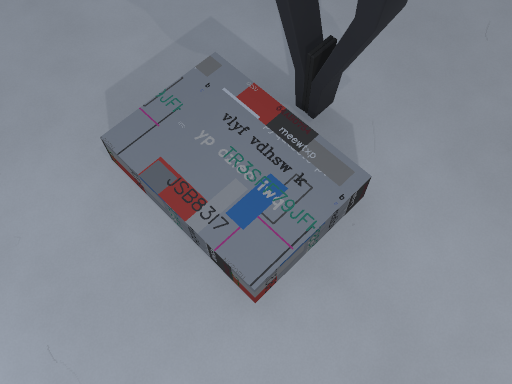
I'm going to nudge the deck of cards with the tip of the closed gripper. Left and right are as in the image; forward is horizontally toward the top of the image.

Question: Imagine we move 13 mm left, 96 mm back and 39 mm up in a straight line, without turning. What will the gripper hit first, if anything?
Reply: The deck of cards
